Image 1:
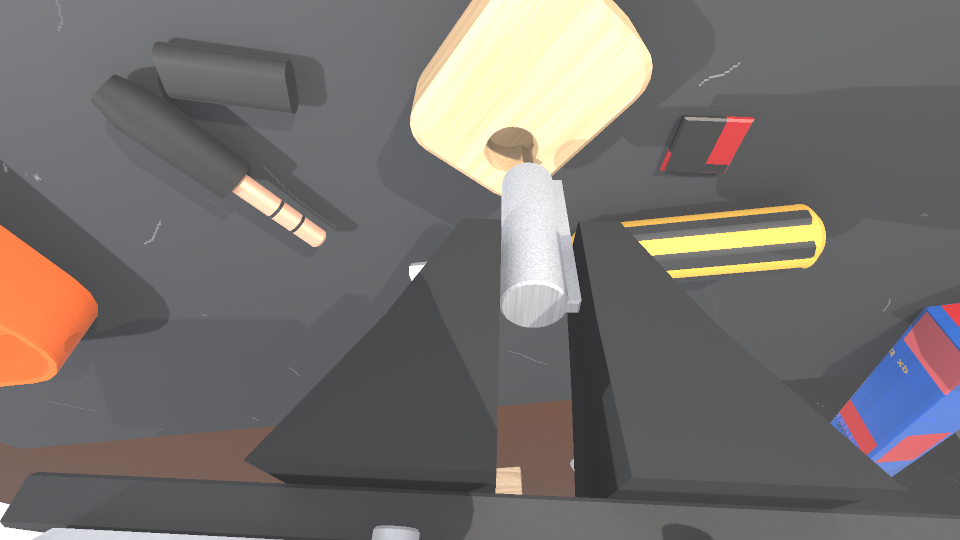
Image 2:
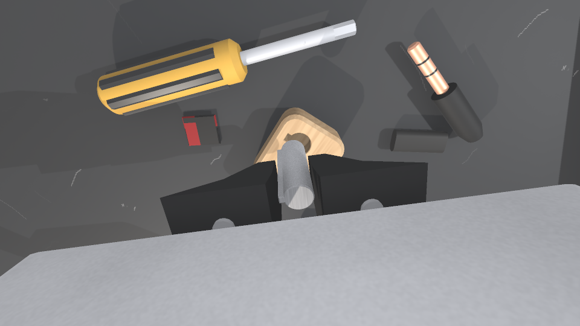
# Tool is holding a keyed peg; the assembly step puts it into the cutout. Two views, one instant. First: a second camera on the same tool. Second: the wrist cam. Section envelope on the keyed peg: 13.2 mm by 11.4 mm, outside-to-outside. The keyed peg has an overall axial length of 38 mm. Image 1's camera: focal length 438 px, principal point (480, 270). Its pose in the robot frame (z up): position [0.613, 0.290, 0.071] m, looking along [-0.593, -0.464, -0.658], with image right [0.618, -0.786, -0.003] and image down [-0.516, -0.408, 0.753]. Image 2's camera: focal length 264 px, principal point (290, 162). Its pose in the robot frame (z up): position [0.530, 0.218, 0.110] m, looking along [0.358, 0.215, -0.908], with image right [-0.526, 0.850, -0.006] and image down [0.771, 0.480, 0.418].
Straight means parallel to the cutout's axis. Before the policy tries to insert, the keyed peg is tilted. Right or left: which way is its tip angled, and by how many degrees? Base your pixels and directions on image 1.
Right, 1.7 degrees
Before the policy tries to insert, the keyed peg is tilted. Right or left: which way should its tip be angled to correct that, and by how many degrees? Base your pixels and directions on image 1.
Left, 1.7 degrees
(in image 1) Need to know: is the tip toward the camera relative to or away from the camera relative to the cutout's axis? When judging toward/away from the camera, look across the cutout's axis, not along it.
away
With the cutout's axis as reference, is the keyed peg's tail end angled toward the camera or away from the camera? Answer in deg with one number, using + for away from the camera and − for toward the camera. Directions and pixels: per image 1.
-6.4
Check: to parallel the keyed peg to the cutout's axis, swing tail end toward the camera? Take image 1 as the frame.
no
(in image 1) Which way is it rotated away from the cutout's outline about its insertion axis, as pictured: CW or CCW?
CCW
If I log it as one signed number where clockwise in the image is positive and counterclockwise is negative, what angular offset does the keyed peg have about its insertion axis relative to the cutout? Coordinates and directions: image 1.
-39.0°
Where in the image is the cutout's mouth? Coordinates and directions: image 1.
(511, 151)
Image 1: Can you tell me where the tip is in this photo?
(527, 184)
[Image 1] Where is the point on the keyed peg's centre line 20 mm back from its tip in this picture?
(530, 239)
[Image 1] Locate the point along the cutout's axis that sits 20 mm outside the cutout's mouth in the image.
(515, 206)
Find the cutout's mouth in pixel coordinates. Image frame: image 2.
(298, 144)
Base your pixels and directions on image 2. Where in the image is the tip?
(292, 150)
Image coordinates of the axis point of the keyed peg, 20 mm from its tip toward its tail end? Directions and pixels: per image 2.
(295, 172)
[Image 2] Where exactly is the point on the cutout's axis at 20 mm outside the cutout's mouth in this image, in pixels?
(300, 160)
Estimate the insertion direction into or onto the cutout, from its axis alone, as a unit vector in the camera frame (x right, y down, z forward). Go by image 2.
[0.01, -0.42, 0.91]
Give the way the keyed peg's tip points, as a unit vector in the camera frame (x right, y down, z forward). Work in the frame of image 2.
[-0.05, -0.51, 0.86]
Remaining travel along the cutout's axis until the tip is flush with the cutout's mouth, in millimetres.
10.6 mm
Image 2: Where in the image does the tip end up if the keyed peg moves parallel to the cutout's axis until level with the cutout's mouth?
(292, 142)
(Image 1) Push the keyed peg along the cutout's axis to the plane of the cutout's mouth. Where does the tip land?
(524, 156)
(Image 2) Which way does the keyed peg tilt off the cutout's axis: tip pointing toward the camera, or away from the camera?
toward
